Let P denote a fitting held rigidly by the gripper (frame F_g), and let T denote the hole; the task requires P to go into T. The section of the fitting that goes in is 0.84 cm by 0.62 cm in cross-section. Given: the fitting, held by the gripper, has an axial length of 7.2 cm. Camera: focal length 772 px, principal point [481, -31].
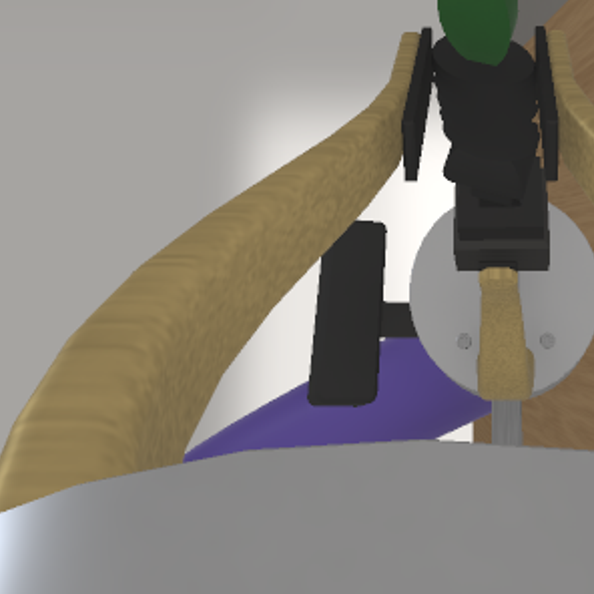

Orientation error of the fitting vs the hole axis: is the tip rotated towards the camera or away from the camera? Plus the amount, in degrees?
0.8 degrees away
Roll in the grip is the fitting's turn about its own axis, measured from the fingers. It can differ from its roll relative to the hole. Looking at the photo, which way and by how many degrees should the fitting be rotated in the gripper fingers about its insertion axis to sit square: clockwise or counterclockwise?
counterclockwise, 16.4°
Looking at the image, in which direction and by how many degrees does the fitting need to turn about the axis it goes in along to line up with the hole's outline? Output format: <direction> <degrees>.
counterclockwise 16.4
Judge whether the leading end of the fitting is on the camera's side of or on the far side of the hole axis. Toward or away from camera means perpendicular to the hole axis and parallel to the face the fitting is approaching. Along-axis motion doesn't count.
camera's side
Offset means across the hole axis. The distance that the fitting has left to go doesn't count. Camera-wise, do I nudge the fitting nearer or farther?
farther
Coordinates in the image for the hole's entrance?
[500, 190]
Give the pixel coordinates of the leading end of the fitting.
[495, 187]
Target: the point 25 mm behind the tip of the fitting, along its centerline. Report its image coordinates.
[489, 128]
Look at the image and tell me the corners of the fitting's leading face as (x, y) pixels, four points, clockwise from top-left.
[481, 170], [517, 179], [510, 206], [472, 196]
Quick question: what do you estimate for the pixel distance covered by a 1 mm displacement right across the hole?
4.3
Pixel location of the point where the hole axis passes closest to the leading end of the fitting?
[497, 152]
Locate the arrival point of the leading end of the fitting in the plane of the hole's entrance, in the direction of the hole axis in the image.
[498, 224]
